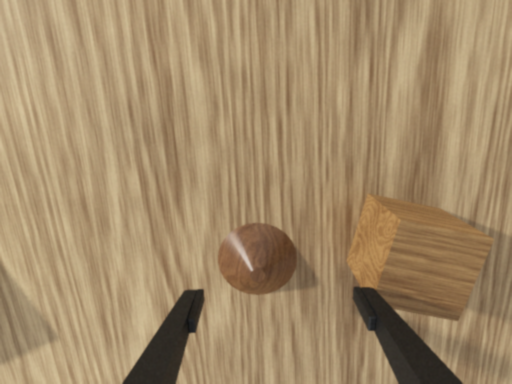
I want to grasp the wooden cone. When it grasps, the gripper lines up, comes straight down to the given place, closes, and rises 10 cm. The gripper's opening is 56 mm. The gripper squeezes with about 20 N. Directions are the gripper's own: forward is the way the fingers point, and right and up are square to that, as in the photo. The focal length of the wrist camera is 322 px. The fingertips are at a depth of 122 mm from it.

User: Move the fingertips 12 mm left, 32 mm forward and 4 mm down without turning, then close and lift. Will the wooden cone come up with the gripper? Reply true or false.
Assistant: false

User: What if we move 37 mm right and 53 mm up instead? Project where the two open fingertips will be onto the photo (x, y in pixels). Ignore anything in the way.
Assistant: (303, 152) and (472, 149)

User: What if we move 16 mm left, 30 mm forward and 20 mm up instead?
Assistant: (176, 218) and (299, 216)

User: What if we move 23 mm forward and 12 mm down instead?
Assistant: (214, 290) and (336, 288)

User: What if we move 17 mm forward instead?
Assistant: (210, 271) and (341, 269)
